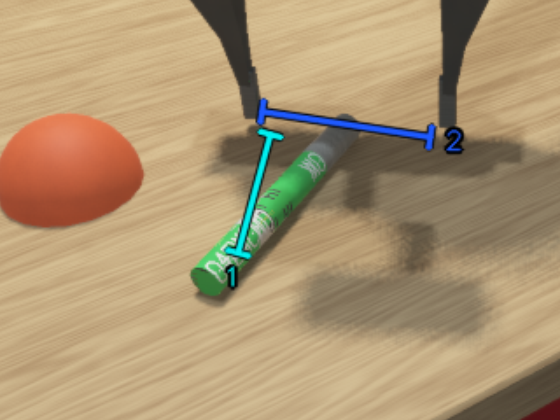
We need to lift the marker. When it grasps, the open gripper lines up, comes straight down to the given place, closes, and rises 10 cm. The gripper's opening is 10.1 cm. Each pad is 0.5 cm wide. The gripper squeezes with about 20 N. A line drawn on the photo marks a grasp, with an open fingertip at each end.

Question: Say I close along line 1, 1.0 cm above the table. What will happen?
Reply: A finger hits the marker on the way in.
